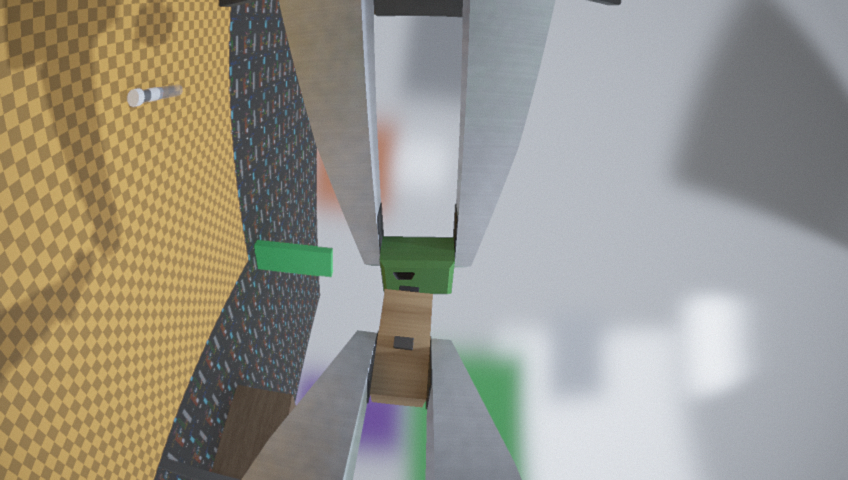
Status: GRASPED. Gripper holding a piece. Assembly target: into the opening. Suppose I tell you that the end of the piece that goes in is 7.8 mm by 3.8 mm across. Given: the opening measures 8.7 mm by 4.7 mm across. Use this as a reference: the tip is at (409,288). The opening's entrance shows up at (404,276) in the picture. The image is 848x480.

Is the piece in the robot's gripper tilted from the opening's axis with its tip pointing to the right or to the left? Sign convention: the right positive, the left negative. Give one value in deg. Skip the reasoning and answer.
+2

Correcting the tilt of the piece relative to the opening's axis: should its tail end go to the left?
No

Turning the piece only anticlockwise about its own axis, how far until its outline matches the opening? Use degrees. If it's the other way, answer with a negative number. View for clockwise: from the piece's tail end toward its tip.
+5

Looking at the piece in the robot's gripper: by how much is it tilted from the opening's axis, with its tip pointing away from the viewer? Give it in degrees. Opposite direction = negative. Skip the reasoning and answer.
-8
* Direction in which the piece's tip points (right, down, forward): [0.08, -0.78, 0.62]
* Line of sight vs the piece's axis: 59°

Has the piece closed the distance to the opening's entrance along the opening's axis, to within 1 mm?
No
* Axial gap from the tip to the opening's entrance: 7 mm
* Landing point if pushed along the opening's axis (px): (409,275)
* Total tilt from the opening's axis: 8°
